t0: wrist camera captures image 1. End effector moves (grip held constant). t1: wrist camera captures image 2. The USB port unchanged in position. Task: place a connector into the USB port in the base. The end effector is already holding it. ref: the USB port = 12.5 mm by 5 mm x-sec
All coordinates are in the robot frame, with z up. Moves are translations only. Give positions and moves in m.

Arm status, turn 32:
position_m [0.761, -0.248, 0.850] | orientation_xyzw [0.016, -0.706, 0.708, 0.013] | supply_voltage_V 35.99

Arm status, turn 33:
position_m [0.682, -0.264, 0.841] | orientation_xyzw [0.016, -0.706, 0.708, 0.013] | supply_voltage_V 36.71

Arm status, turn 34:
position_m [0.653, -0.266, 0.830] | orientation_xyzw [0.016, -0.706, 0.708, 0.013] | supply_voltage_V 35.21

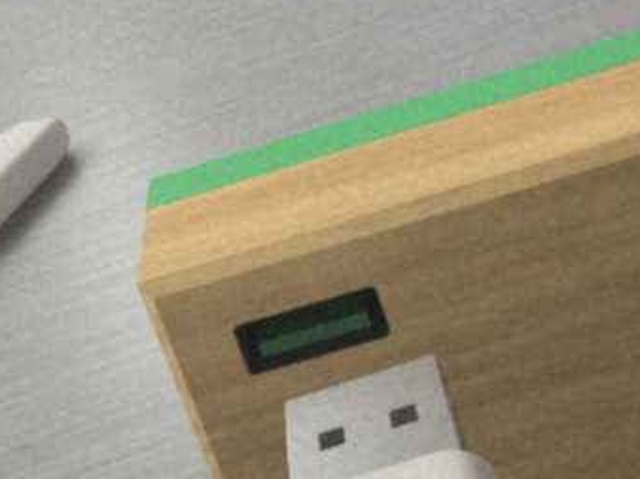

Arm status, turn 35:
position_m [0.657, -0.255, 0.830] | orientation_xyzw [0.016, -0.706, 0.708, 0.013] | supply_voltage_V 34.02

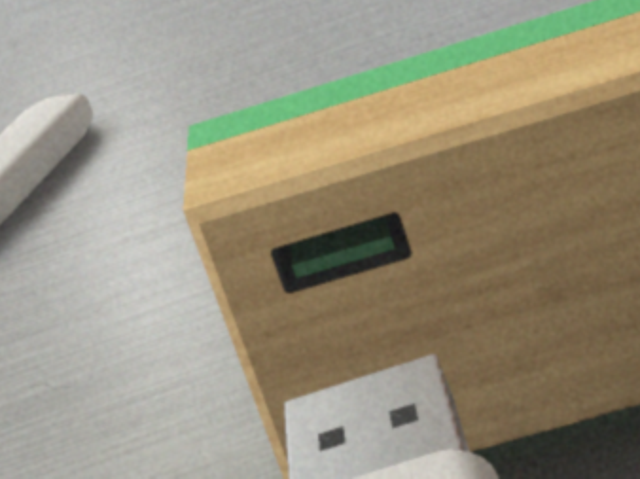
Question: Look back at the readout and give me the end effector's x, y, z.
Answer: [0.657, -0.255, 0.830]
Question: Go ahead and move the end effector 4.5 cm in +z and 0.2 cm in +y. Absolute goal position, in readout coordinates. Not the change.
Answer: [0.657, -0.253, 0.875]
